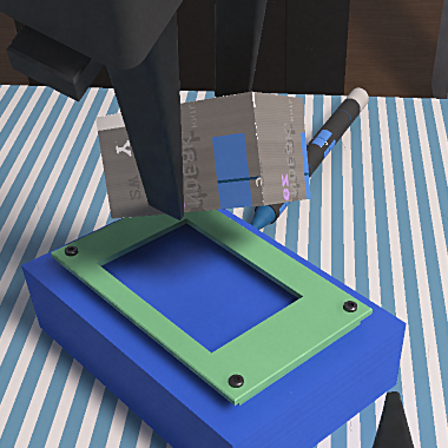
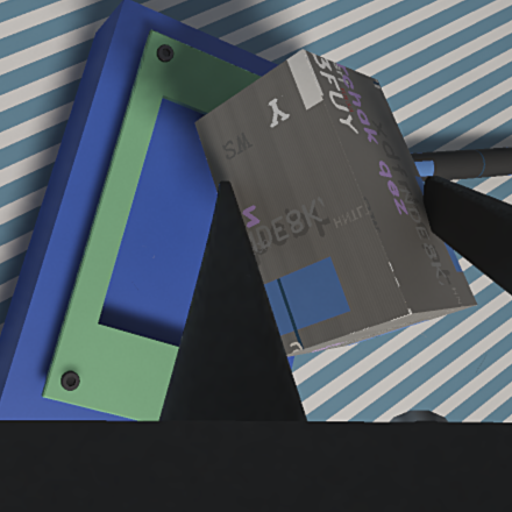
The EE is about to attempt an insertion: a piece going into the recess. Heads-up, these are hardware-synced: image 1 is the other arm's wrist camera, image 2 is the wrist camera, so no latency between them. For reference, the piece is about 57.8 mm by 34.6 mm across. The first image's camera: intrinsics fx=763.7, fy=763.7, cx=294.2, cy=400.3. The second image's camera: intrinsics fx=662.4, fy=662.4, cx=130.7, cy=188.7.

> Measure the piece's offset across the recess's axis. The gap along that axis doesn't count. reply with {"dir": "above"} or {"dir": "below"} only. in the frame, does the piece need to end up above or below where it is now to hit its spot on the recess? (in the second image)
{"dir": "above"}

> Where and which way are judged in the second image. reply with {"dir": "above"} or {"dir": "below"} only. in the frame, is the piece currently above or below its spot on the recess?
{"dir": "below"}

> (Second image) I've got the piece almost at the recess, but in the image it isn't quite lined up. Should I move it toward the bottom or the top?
top

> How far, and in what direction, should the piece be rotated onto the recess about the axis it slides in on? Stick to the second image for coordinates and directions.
21.6 degrees clockwise

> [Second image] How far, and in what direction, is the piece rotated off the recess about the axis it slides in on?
21.6 degrees counterclockwise

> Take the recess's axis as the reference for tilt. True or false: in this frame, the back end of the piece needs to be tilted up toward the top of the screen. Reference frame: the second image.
False

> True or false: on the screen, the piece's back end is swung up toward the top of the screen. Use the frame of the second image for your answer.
True

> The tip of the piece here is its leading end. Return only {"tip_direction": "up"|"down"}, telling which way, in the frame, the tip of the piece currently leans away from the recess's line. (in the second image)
{"tip_direction": "down"}

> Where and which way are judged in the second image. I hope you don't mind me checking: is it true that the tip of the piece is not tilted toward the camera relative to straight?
No

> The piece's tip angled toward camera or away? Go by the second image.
toward

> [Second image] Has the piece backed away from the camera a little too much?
Yes

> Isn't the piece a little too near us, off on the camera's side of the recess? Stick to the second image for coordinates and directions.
No
